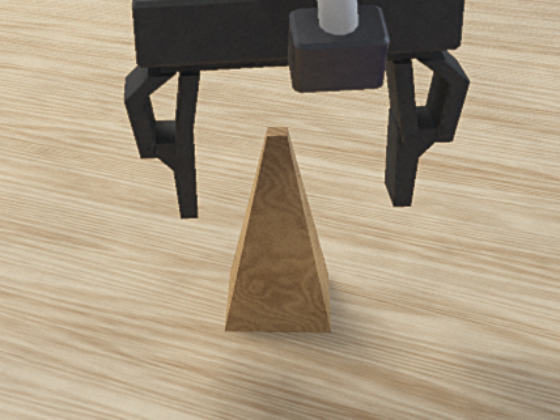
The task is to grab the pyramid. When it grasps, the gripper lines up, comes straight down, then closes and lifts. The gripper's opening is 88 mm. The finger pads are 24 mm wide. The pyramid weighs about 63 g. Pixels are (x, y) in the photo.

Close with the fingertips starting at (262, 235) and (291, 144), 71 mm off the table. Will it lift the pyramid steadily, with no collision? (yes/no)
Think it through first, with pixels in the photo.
Way in: clear.
The fingers overlap it by 25 mm from their tips.
Width at the pads: 20 mm
Once gripped, the pads press on it about 15° from head-on.
Weight: about 63 g
Center of mass: (278, 253), 0 mm horizontally from the middle of where it's gripped
The pads can hold that.
Answer: yes
